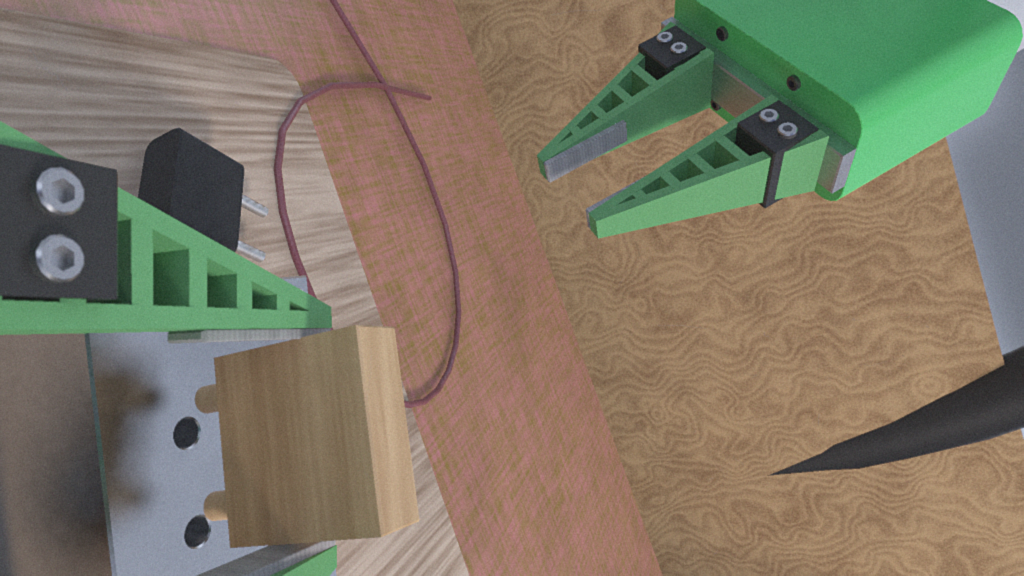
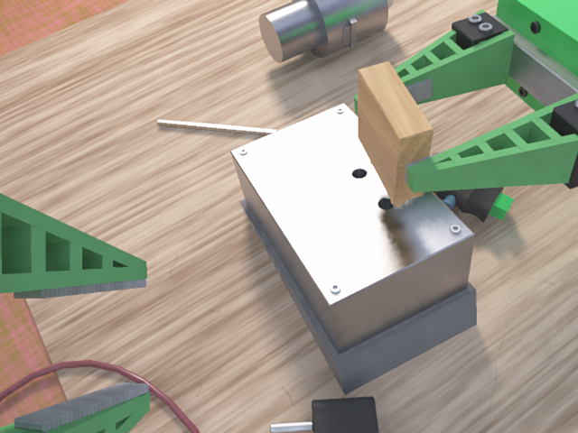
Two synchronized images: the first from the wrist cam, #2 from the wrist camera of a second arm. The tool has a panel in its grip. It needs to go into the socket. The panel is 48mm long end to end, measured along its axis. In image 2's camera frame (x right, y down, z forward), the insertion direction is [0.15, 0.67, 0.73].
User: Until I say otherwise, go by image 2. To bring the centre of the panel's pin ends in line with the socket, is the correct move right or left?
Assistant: Left

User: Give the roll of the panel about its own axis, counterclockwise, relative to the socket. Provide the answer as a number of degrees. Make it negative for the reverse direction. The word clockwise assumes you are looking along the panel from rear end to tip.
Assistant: -9

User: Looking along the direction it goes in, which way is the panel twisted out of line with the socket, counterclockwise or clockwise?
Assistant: It's twisted 9° clockwise out of line.

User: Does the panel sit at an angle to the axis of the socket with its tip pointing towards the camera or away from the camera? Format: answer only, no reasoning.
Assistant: Away

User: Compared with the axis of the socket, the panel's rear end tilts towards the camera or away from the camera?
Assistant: Towards

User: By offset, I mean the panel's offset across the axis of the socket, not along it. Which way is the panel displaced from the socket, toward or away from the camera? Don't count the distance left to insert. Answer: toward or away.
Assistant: toward

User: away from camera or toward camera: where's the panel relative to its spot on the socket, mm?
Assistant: toward camera, 5.6 mm

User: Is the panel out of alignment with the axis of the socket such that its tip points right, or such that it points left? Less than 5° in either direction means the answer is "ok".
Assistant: ok

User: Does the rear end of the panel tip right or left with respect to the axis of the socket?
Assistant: Right

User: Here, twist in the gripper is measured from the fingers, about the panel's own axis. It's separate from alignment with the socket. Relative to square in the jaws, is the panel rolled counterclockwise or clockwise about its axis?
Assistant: Clockwise

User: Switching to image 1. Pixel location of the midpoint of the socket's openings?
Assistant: x=192, y=482

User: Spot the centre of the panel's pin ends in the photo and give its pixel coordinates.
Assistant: x=208, y=452

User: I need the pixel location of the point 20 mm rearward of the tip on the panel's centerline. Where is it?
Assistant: x=278, y=441

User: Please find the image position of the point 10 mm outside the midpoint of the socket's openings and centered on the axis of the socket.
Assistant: x=225, y=484

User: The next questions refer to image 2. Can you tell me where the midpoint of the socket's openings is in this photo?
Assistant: x=372, y=188

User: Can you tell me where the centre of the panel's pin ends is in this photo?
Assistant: x=387, y=181

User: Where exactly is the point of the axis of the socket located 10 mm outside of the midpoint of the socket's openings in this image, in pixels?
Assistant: x=371, y=171

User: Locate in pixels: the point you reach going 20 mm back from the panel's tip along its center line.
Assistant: x=389, y=149

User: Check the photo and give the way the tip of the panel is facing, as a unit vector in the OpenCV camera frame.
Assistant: [0.10, 0.57, 0.82]

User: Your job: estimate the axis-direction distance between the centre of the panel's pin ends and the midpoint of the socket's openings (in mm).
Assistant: 9.2

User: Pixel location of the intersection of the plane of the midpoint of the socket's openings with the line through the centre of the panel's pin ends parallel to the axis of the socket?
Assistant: x=387, y=196

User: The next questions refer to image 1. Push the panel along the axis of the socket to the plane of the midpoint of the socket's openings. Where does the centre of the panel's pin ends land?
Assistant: x=178, y=451

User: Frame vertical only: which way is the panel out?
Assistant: Toward the top

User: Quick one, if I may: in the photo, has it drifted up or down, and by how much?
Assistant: Up, 6.6 mm

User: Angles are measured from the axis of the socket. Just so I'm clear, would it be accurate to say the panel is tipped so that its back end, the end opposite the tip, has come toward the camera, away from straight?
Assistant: Yes

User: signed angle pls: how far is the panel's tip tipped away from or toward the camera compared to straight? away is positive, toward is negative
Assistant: +3°
